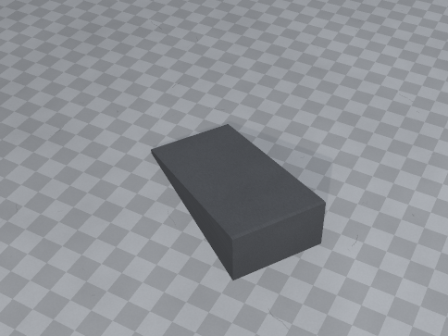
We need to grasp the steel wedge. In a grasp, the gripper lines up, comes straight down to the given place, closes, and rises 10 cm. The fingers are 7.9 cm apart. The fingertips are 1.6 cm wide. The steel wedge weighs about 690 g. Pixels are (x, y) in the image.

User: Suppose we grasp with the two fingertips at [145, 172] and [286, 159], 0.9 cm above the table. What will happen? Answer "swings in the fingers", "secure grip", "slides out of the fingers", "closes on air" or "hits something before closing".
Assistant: slides out of the fingers
